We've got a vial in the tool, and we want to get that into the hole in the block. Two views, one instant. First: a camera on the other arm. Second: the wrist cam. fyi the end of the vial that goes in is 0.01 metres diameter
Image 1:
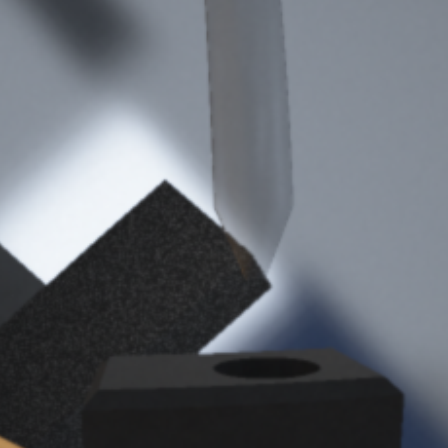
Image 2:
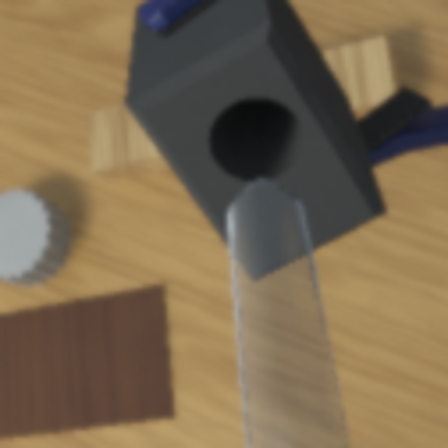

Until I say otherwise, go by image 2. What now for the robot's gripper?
Move the vial 1.4 mm towards the camera. Then slide it straight in.
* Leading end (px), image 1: (255, 278)
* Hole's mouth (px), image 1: (266, 367)
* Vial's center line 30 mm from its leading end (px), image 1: (245, 46)
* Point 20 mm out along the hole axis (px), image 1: (264, 207)
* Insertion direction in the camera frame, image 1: [0.03, 1.00, 0.07]
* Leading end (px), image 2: (261, 186)
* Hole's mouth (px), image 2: (256, 140)
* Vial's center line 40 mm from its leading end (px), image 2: (287, 369)
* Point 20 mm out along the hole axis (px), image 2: (265, 209)
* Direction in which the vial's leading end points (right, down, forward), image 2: [-0.03, -0.54, 0.84]
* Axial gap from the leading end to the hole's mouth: 11.2 mm
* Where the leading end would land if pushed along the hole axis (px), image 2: (256, 149)
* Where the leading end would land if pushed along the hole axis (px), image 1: (256, 366)
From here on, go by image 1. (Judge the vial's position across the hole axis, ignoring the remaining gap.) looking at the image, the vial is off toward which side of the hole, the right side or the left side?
the left side
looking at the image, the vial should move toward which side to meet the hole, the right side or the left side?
the right side
